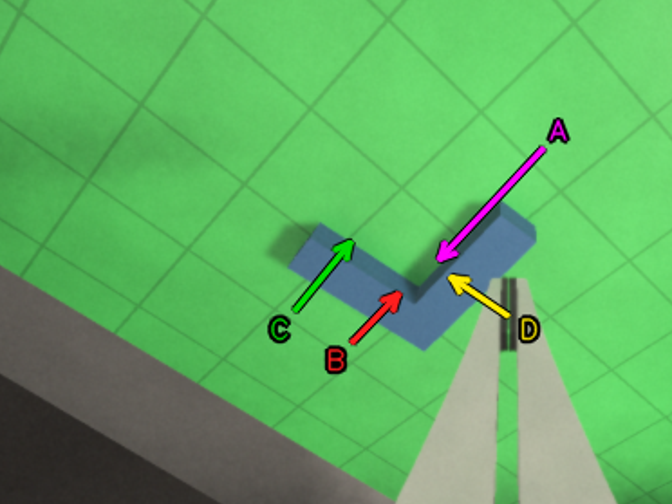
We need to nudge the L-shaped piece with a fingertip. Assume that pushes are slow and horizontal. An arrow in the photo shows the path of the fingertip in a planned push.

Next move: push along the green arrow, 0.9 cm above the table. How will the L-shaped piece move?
It slides, and turns clockwise by about 25° (seen from above).
